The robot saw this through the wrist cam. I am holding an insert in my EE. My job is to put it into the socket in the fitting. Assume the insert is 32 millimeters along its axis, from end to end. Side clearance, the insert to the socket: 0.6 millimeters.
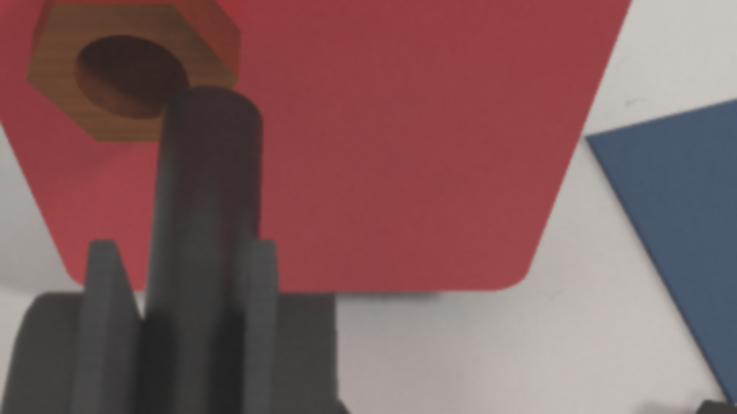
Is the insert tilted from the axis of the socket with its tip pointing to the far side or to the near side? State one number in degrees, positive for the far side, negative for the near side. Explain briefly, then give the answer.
If it were straight, the insert would be seen about 48° from end-on
It's seen about 48° from end-on
Its back end leans 48 - 48 = 0°
Answer: 0
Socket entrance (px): (132, 79)
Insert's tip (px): (212, 123)
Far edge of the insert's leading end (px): (207, 156)
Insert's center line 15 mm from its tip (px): (204, 263)
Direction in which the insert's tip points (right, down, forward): [0.00, -0.91, 0.42]
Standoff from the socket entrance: 5.0 mm
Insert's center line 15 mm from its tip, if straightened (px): (204, 263)
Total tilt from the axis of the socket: 0°
